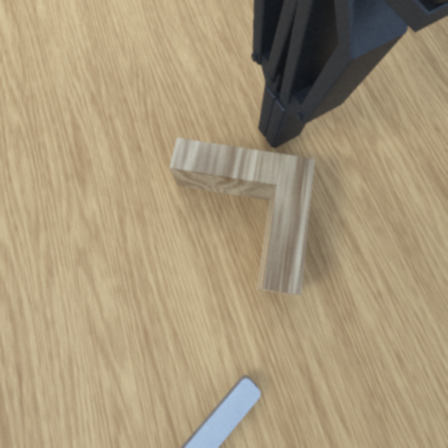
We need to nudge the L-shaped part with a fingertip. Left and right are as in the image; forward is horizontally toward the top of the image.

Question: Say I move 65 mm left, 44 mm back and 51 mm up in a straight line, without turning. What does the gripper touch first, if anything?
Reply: The L-shaped part
